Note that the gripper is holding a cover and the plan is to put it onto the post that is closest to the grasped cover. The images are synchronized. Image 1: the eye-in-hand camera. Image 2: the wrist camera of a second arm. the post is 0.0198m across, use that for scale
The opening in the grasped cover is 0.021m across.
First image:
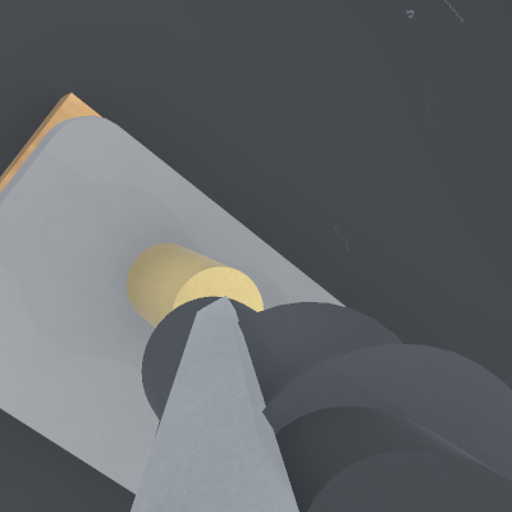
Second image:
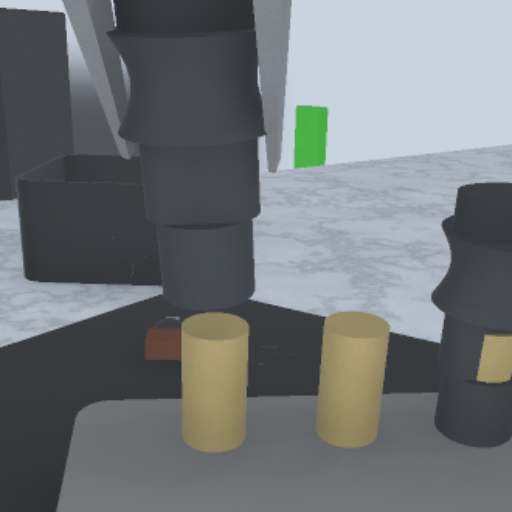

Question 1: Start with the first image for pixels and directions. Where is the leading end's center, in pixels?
[210, 366]

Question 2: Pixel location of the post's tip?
[218, 315]

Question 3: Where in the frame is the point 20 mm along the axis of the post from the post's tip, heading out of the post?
[257, 340]

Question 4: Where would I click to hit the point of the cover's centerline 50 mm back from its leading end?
[321, 475]

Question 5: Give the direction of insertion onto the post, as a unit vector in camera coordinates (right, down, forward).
[-0.33, -0.01, 0.94]

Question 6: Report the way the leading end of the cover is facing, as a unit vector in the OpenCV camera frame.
[-0.26, 0.02, 0.96]

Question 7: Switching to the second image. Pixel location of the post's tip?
[215, 325]

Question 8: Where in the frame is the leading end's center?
[209, 291]

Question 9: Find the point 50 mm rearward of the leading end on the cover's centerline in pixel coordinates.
[195, 103]

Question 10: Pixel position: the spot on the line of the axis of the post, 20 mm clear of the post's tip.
[215, 261]

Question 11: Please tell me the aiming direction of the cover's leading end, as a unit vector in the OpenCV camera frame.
[0.02, 0.87, 0.48]

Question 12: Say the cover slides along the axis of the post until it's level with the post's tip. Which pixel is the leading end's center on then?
[209, 338]

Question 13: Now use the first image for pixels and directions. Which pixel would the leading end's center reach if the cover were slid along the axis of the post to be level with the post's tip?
[185, 346]

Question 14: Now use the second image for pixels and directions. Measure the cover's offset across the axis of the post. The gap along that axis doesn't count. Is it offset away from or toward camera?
Toward

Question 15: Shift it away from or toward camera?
Away

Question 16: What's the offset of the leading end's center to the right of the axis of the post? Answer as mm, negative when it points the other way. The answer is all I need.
-1.7

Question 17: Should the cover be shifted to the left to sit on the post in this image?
No

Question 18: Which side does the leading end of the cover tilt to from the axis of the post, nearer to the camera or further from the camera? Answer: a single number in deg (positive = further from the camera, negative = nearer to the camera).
+2

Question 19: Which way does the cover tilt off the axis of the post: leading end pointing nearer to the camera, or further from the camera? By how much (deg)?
Further, 2 deg

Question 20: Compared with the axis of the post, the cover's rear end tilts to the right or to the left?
Left

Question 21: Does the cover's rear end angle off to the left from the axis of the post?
Yes

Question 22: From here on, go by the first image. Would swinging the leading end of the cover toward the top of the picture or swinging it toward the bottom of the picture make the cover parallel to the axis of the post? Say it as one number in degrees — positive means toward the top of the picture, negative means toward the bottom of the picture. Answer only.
+1
